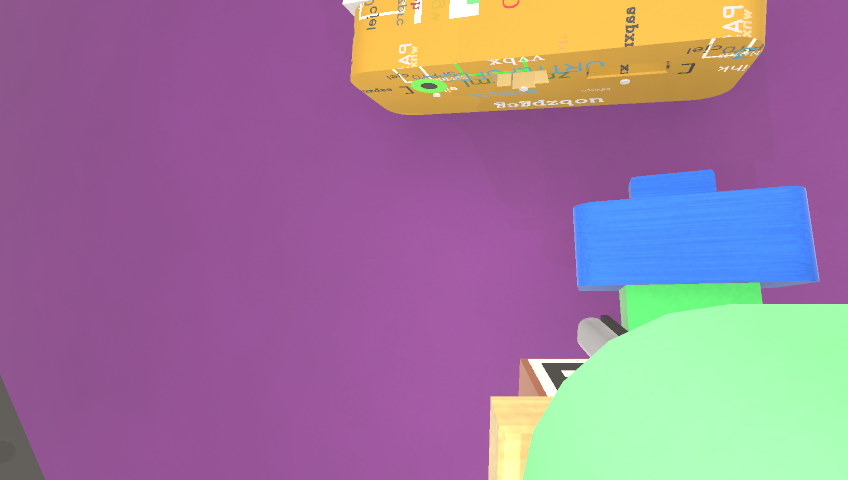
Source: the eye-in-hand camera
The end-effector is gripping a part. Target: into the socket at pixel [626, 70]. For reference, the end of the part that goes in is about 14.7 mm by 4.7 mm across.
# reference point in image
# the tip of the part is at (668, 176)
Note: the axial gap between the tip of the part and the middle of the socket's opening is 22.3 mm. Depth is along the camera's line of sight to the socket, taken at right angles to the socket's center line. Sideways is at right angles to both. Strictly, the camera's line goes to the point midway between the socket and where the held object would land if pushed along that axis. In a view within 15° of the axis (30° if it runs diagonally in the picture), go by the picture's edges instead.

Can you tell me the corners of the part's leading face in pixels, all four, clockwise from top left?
(631, 177), (711, 169), (706, 176), (629, 183)
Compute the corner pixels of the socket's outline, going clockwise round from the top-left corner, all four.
(588, 68), (670, 61), (665, 72), (588, 78)
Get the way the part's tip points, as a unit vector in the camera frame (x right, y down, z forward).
[0.00, -0.99, 0.17]
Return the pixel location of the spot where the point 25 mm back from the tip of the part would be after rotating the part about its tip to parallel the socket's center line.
(662, 299)
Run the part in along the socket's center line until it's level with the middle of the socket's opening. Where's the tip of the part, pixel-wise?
(674, 67)
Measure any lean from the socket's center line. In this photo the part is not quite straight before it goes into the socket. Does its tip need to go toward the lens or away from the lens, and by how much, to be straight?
Toward the lens, 6°
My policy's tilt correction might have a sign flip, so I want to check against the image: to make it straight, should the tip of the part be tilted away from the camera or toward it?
The tip should be tilted toward the camera.
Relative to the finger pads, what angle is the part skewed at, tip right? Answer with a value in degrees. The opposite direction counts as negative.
0
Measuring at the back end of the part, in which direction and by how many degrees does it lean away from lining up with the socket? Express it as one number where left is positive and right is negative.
-7°
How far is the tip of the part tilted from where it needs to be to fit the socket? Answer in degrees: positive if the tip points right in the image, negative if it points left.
-7°
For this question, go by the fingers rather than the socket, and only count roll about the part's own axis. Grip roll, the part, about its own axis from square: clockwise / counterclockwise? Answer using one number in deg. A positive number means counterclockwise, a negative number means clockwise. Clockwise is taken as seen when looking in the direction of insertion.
20
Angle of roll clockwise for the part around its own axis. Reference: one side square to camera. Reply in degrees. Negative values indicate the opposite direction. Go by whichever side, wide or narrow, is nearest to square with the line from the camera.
10
